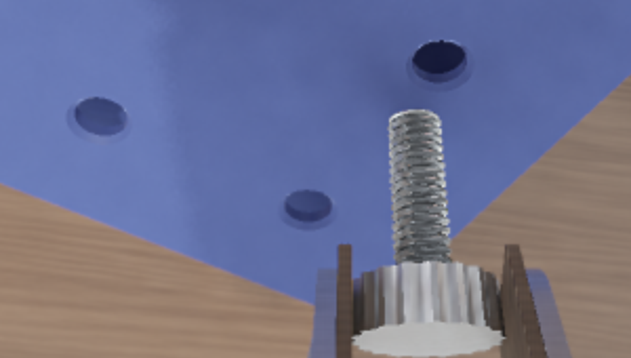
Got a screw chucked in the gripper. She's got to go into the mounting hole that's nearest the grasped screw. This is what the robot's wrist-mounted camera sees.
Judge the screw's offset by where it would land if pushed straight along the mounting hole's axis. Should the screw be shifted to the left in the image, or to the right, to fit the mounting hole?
It should be shifted to the right.
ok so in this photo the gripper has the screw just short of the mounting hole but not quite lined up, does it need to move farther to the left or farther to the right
farther to the right
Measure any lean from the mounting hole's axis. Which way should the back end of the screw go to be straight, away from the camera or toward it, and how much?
Toward the camera, 19 degrees.
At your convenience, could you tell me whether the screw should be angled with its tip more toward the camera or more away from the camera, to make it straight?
Away
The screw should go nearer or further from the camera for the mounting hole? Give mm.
Nearer, 6.7 mm.
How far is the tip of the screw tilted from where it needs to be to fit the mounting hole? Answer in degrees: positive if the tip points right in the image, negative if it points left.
+2°
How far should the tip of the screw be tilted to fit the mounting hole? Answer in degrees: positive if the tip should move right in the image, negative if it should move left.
-2°
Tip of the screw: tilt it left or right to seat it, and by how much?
Left by 2°
